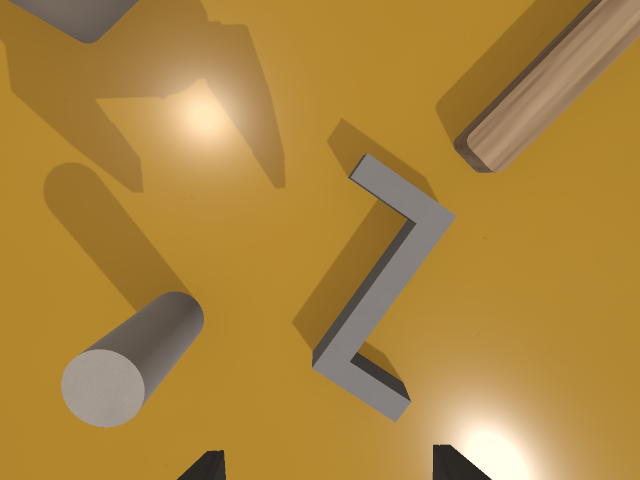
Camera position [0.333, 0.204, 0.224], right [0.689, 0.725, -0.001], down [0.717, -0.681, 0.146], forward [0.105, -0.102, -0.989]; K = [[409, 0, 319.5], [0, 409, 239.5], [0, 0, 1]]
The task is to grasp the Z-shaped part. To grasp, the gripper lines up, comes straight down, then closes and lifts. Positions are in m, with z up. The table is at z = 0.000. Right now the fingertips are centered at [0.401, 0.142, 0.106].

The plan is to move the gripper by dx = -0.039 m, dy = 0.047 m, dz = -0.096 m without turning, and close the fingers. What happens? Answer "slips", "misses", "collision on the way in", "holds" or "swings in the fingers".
collision on the way in
